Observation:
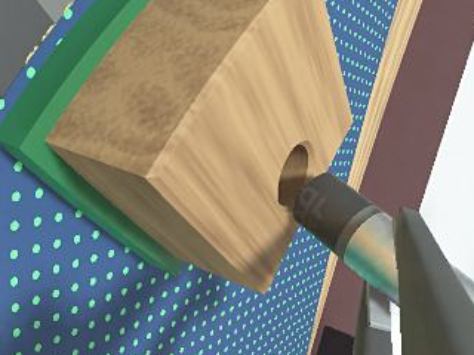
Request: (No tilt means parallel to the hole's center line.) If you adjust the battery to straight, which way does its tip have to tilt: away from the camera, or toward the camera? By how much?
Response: Toward the camera, 9 degrees
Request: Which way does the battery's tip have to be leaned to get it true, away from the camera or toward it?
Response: Toward
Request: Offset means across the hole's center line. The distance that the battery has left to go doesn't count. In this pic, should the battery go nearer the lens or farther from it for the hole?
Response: Nearer
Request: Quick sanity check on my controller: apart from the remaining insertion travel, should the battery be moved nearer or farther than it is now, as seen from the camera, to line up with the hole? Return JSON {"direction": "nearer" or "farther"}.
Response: {"direction": "nearer"}
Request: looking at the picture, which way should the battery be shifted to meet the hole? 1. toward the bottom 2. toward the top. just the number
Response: 2
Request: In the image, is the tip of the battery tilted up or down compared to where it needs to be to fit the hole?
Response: up
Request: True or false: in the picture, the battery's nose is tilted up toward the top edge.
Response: True
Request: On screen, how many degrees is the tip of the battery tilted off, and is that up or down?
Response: 18°, up
